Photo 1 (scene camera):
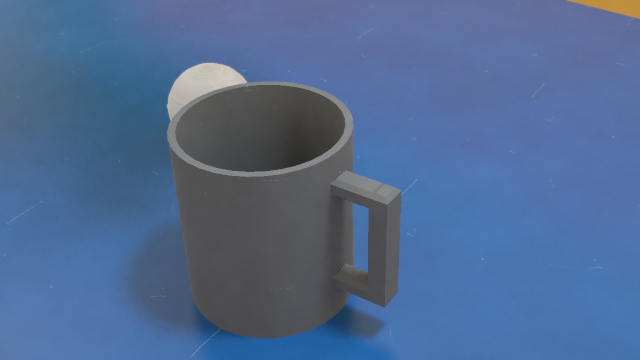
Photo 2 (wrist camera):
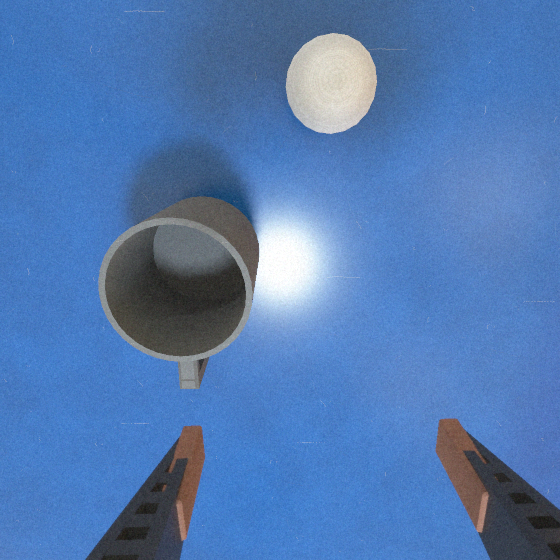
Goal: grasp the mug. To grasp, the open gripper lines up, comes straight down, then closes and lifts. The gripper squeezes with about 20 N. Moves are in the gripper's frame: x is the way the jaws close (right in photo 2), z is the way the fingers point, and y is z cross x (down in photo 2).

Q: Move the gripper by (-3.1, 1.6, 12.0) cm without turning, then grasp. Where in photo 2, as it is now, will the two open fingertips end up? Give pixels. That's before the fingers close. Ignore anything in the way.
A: (188, 322) and (303, 319)

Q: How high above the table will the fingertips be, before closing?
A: 8.0 cm

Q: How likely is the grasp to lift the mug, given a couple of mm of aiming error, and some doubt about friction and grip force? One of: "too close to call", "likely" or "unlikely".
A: likely

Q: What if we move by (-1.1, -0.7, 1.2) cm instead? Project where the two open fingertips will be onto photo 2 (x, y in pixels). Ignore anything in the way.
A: (173, 395) and (388, 389)

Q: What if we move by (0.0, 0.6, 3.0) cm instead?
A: (220, 397) and (403, 392)
